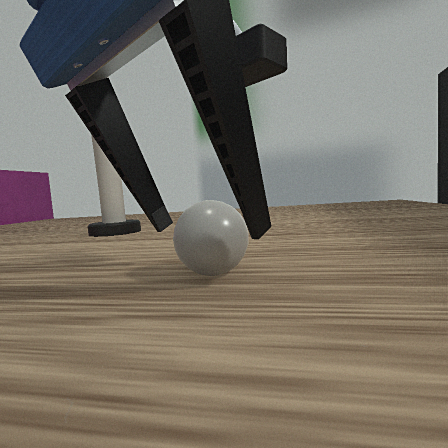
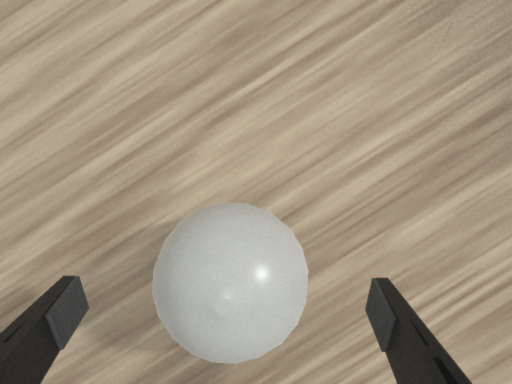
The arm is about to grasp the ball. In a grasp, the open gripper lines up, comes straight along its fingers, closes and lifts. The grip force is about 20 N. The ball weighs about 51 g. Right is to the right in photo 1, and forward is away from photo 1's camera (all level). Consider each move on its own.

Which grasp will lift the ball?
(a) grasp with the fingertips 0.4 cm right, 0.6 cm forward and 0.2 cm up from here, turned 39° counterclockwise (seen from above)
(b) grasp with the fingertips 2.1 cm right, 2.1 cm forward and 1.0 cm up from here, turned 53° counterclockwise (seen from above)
(a)

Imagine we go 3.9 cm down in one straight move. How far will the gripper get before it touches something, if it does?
About 3.2 cm

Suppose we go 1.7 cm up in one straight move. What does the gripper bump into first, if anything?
Nothing

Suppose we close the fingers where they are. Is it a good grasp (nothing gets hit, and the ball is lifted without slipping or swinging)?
Yes

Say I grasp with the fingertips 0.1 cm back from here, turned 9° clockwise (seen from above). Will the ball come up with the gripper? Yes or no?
Yes

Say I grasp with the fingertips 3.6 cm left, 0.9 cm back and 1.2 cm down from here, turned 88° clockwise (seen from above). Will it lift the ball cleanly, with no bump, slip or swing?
No

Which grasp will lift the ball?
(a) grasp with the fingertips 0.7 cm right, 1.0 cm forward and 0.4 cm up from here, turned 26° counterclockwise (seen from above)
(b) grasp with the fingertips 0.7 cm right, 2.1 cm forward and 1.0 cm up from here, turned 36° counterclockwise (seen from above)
(a)

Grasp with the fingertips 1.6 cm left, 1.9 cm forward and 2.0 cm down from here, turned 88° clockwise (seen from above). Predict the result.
A finger catches its edge, and pushes it aside.

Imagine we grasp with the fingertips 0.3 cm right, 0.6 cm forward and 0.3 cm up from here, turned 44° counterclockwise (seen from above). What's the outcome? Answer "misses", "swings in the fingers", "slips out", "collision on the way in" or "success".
success

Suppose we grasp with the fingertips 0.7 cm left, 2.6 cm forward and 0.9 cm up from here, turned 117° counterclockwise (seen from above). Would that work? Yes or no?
No

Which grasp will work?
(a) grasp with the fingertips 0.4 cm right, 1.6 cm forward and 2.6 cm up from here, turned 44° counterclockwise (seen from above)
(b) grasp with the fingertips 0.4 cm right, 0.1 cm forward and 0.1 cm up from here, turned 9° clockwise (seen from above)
(b)

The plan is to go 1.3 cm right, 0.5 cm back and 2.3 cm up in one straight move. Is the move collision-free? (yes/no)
yes
